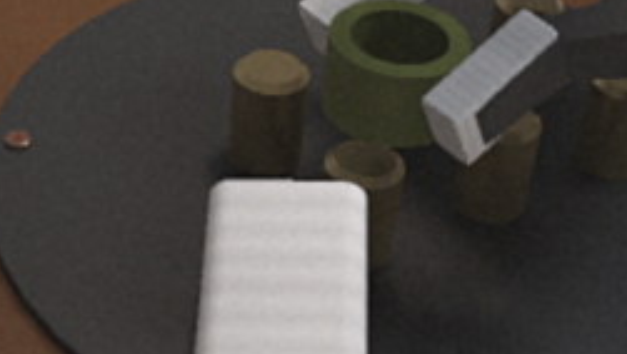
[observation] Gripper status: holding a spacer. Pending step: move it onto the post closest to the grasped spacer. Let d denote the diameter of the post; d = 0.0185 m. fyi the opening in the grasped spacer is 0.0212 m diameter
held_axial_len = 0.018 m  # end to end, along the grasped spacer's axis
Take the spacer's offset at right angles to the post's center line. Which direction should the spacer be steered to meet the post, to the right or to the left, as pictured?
It should be steered to the left.

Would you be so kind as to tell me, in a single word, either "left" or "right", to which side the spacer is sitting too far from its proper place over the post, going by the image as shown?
right

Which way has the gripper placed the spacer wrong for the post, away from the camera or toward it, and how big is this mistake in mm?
Toward the camera, 5 mm.

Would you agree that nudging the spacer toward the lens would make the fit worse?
Yes

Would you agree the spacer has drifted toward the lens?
Yes
